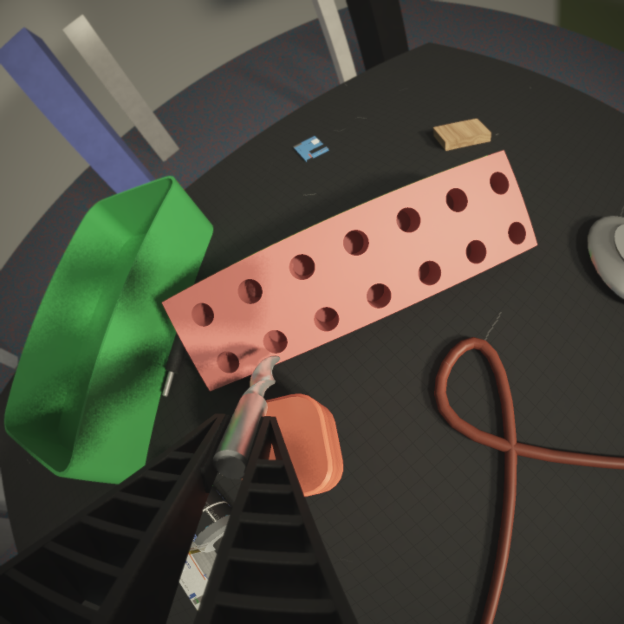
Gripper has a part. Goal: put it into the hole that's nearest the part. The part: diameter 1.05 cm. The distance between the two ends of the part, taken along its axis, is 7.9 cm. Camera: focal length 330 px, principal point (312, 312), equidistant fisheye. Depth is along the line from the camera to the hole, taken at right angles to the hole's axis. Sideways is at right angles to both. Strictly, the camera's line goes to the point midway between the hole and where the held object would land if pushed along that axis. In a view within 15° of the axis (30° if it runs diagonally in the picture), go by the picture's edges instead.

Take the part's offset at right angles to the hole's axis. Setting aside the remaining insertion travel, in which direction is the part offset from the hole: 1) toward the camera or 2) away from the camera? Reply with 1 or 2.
2

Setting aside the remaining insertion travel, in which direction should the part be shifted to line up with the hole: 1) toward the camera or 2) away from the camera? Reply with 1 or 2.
1

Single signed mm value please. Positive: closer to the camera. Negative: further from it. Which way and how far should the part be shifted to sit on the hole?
3

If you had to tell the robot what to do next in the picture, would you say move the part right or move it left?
I'd say move it left.

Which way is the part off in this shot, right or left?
It's off to the right.
